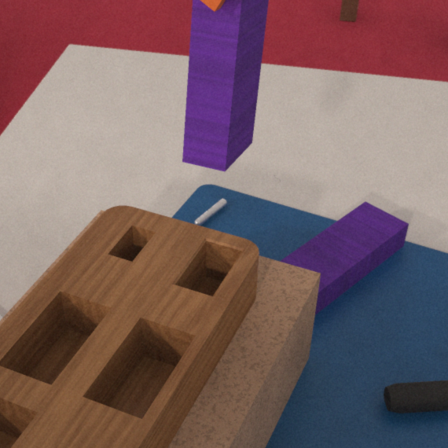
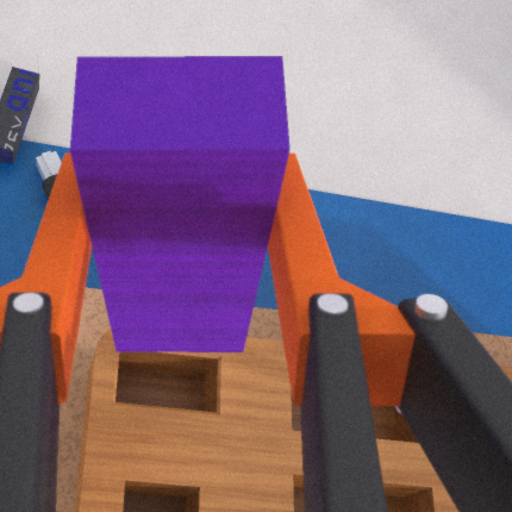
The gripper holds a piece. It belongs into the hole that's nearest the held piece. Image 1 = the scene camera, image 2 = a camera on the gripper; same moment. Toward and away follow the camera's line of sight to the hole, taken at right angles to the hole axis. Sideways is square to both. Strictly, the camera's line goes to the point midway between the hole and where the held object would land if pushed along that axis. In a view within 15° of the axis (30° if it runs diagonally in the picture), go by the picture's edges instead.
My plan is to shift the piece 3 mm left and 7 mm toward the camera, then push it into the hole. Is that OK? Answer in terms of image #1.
Not yet. Swing the piece's back end 4° left and 10° toward the camera, pivoting on its leading end. Roll it 3° clockwise, as seen from its back end. Then make that move, and push it straight in.
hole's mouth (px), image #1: (209, 266)
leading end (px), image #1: (218, 152)
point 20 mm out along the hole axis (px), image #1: (209, 234)
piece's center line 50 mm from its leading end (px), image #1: (228, 38)
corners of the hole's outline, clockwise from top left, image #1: (206, 239), (242, 249), (212, 294), (174, 283)
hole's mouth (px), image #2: (168, 379)
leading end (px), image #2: (179, 319)
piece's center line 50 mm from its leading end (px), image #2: (179, 248)
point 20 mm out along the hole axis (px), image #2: (178, 363)
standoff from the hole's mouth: 61 mm
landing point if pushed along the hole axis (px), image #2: (148, 375)
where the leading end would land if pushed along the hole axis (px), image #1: (216, 257)
